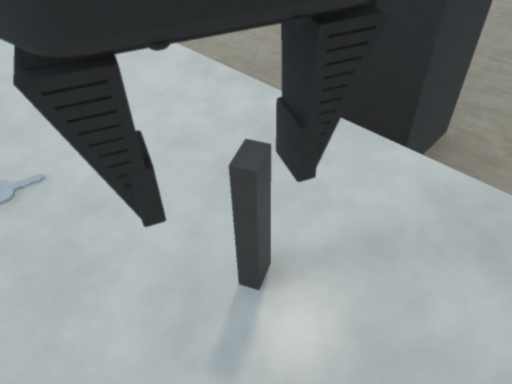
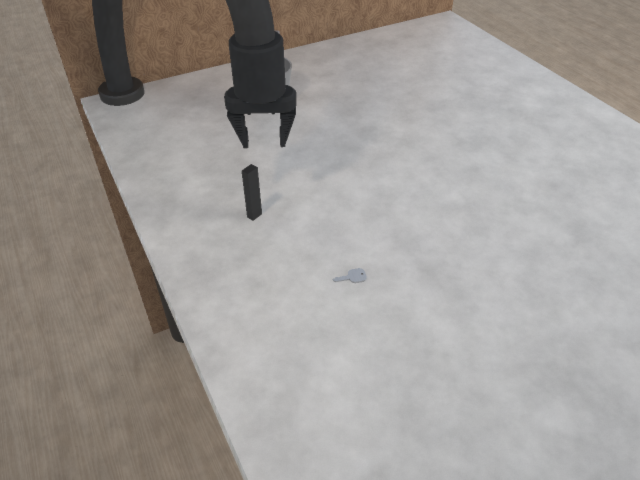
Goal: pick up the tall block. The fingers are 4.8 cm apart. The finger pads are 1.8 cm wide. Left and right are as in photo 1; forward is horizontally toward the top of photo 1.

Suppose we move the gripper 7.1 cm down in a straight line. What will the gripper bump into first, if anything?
Nothing
